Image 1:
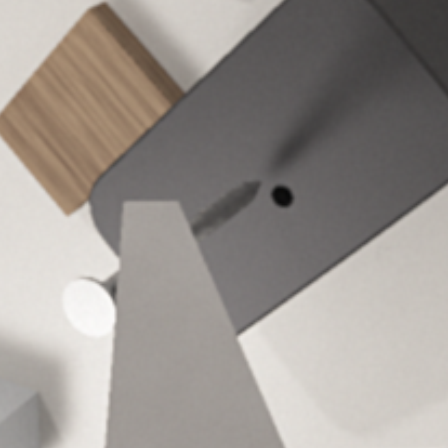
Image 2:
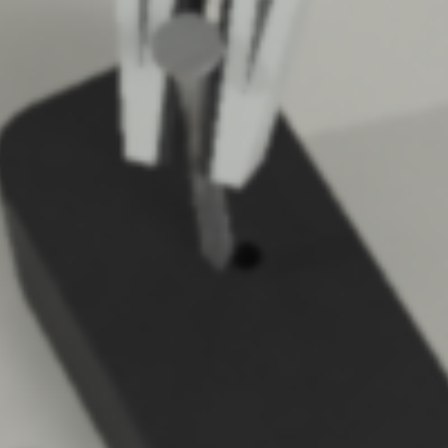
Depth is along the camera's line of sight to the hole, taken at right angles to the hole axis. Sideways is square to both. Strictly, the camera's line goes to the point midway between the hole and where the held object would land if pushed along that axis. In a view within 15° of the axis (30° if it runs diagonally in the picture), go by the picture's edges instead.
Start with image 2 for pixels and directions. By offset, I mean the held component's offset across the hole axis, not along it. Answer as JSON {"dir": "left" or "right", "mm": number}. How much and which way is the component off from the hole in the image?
{"dir": "left", "mm": 3.5}
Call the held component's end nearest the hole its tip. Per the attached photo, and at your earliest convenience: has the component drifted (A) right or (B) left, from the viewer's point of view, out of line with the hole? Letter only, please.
B
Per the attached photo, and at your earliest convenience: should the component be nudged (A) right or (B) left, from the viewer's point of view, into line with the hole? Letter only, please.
A
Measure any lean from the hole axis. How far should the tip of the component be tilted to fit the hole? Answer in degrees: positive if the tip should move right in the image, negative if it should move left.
-2°
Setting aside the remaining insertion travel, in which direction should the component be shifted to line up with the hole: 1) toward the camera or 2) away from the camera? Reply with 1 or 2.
2
